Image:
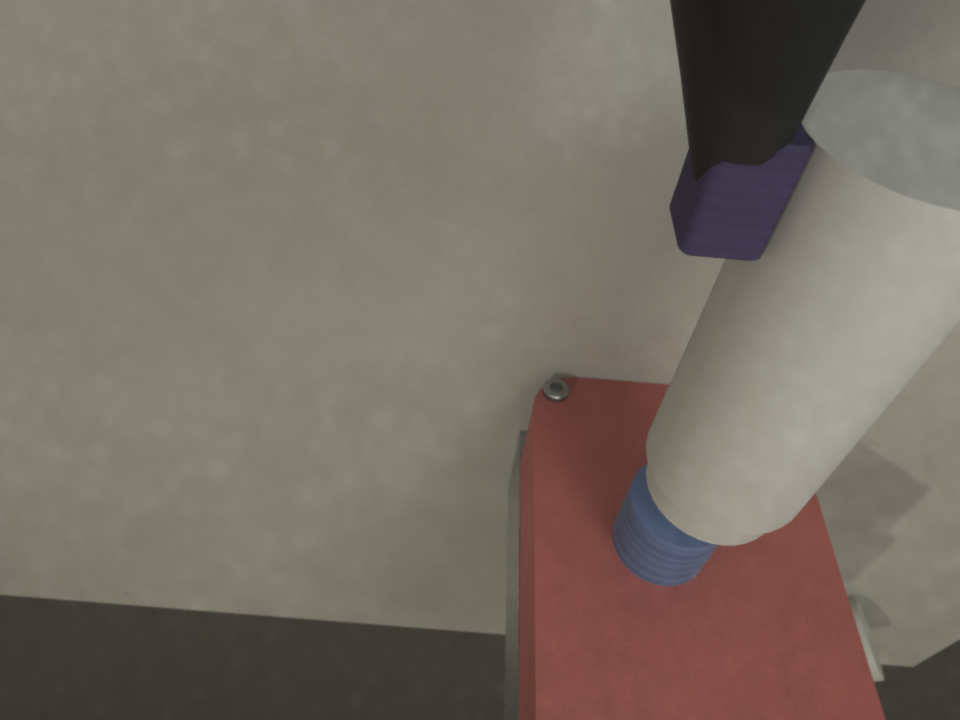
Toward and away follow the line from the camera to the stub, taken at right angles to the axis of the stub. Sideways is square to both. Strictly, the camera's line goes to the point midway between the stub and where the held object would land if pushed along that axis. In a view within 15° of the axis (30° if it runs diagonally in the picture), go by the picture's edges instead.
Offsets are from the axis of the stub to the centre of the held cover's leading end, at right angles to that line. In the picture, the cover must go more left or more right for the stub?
More left
